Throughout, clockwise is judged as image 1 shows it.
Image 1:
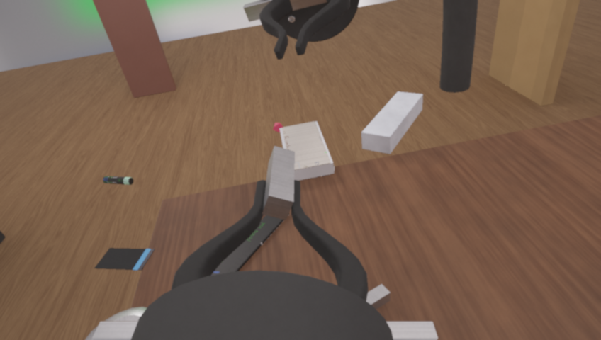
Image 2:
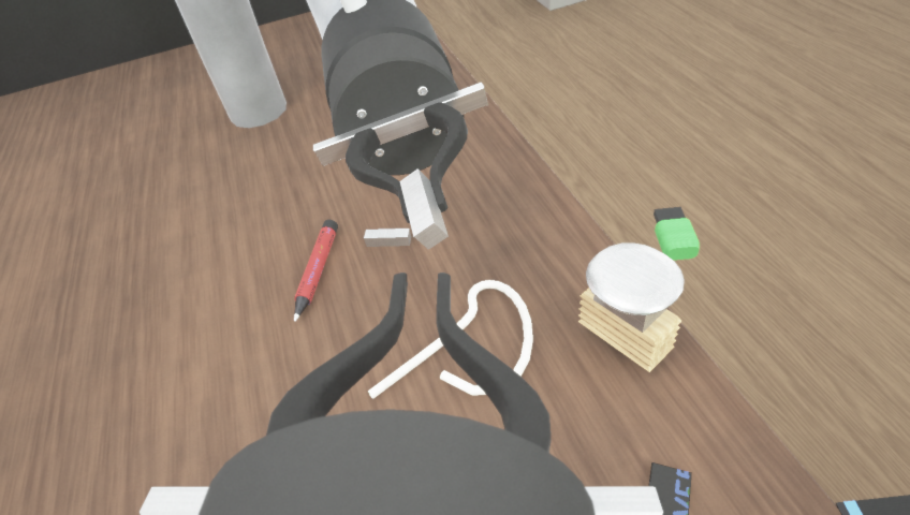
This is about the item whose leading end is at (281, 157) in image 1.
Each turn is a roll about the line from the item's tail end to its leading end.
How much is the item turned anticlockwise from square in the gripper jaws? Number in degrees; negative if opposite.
-18.6
